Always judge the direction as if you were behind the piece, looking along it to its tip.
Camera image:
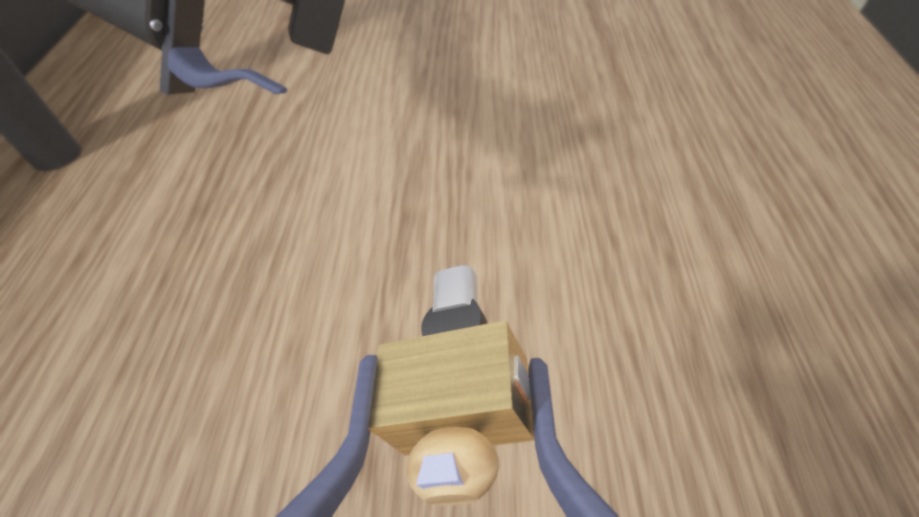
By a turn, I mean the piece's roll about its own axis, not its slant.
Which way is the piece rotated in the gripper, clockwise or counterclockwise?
Counterclockwise
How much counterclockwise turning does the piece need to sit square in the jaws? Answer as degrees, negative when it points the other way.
-22
